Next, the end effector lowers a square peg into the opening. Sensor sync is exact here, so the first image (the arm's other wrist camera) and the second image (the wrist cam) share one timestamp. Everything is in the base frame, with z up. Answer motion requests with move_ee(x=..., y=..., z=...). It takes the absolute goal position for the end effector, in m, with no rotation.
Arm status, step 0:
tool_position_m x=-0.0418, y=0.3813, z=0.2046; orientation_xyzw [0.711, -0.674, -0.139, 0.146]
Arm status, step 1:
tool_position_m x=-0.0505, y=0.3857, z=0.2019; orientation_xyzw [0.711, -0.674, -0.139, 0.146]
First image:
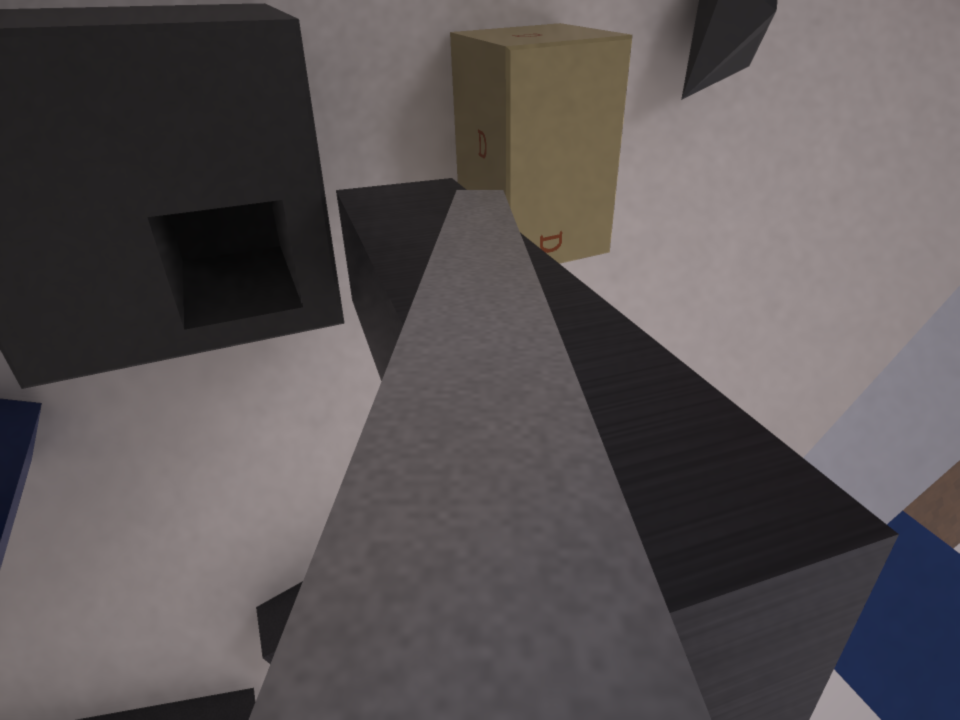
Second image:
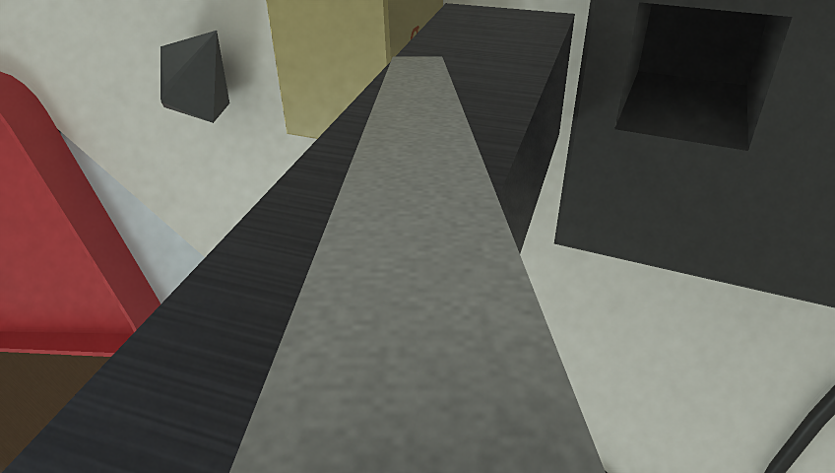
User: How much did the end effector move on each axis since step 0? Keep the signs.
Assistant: x=-0.0087, y=0.0044, z=-0.0027
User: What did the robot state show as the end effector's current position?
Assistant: x=-0.0505, y=0.3857, z=0.2019
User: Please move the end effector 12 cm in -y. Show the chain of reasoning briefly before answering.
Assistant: Now at x=-0.0505, y=0.3857, z=0.2019
Move by x=0.0000, y=-0.1200, z=0.0000
x: -0.0505 + 0.0000 = -0.0505
y: 0.3857 - 0.1200 = 0.2657
z: 0.2019 + 0.0000 = 0.2019
So: move_ee(x=-0.0505, y=0.2657, z=0.2019)
